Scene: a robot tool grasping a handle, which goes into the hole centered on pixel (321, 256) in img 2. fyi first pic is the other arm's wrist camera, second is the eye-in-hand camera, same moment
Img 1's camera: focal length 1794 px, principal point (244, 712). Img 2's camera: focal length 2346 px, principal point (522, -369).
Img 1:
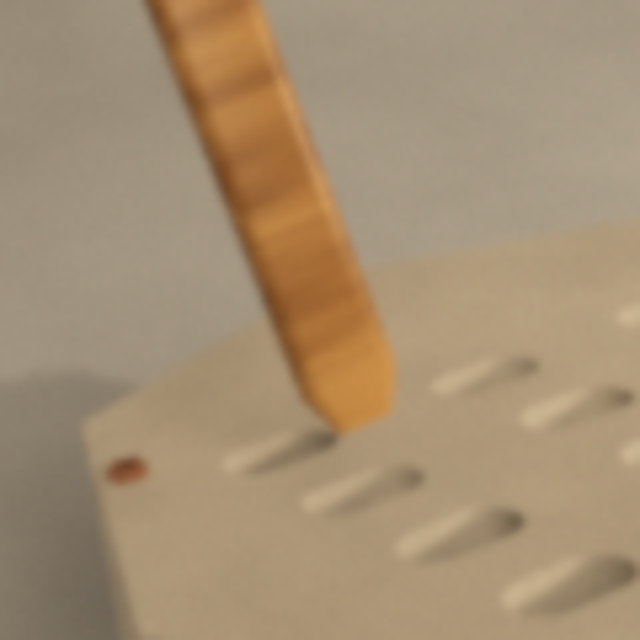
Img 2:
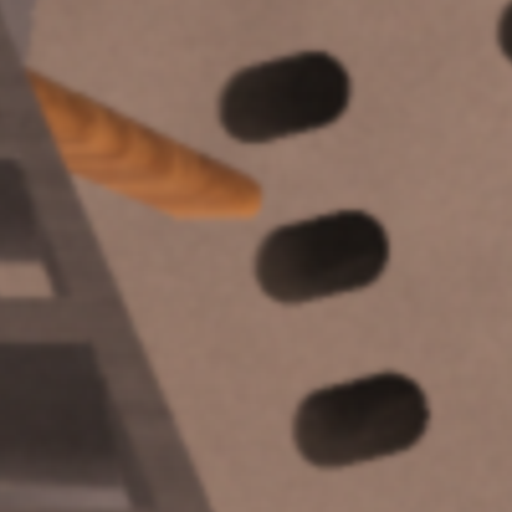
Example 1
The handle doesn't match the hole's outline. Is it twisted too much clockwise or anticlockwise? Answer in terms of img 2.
clockwise
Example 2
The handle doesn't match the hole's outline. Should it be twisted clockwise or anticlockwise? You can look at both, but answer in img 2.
anticlockwise
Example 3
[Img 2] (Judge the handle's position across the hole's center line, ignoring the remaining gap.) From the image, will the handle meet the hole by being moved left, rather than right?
No
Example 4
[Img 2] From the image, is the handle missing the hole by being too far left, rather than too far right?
Yes
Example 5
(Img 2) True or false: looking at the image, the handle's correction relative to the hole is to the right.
True
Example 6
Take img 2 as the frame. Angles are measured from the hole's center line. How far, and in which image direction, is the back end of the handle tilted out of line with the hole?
11° to the left
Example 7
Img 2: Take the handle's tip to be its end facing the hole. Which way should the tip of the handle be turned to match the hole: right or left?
Left
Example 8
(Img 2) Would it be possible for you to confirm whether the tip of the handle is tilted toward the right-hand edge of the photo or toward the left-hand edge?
It is tilted toward the right-hand edge.
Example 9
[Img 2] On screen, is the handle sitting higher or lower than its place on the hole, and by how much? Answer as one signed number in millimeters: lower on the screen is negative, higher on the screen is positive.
+5 mm
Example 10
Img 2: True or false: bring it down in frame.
True
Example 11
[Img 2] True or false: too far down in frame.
False
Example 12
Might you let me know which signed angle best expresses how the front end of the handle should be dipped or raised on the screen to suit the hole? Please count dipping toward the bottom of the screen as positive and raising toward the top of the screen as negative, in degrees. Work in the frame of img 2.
-15°
